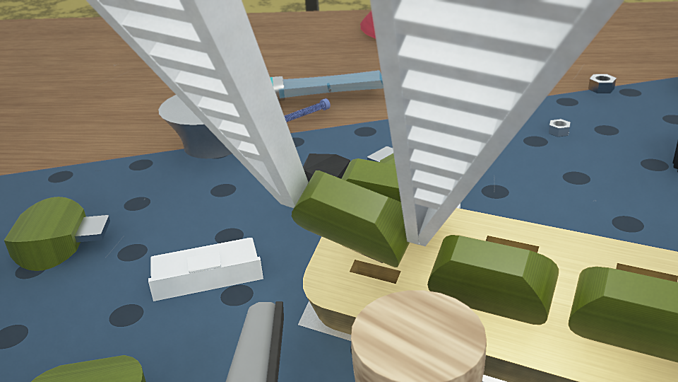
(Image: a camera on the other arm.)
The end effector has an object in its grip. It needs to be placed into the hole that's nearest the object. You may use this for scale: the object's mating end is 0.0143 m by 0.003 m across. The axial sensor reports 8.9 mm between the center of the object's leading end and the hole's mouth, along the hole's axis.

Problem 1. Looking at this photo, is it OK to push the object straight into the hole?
Not yet. Swing the object's rear end 11° away from the camera, pivoting on its tip. Roll it 6° counterclockwise, as seen from its rear end. Shift the object 0.0008 m right and 0.0027 m toward the camera. Then push it straight in.
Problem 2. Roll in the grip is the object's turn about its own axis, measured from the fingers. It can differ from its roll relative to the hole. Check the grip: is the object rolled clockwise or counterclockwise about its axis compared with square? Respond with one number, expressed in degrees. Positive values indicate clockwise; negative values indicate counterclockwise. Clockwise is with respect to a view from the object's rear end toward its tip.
6
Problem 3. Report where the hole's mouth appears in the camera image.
(374, 271)
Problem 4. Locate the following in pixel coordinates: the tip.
(364, 251)
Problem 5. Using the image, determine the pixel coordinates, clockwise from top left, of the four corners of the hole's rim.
(354, 259), (401, 270), (395, 283), (349, 271)
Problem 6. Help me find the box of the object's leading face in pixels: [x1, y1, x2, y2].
[343, 239, 386, 263]
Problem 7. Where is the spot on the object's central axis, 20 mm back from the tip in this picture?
(356, 224)
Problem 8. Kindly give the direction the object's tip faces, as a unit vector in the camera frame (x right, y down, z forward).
[0.15, 0.46, 0.87]
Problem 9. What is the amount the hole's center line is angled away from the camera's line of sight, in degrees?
32°
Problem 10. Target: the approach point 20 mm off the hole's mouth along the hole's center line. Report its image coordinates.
(362, 237)
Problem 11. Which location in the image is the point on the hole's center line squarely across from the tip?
(369, 257)
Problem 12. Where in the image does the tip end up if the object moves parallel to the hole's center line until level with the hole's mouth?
(370, 265)
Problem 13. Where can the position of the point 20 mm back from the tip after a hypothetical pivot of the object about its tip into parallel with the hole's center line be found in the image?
(350, 214)
